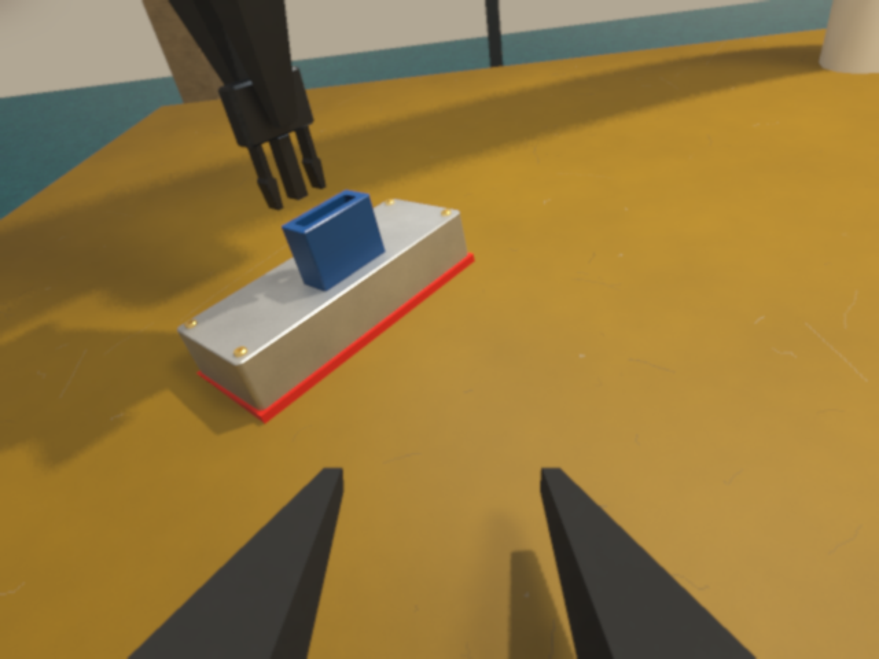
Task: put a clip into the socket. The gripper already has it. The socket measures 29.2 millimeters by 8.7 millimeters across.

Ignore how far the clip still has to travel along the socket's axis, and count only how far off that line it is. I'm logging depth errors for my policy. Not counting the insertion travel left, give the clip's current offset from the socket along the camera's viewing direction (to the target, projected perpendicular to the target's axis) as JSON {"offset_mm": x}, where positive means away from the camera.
{"offset_mm": 3.1}
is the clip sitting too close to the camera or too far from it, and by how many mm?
too far from the camera, 3.1 mm
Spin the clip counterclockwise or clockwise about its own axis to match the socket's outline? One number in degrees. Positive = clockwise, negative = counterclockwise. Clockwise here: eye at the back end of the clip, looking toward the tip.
0
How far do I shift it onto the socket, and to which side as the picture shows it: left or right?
9.1 mm to the right
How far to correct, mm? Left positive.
-9.1 mm
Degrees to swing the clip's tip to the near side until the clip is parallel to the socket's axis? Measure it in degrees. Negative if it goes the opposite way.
-1
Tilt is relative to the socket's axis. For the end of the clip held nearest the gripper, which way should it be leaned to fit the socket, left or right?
left
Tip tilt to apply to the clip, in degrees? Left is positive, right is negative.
-2°
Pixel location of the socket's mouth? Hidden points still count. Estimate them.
(325, 209)
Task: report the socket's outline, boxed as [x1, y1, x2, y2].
[292, 194, 357, 226]
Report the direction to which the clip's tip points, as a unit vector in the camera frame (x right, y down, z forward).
[0.17, 0.81, 0.56]
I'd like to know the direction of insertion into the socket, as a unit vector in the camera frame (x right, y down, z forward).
[0.20, 0.79, 0.58]
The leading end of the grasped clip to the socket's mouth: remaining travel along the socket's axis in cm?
0.75 cm
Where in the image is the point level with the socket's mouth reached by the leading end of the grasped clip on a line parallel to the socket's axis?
(304, 213)
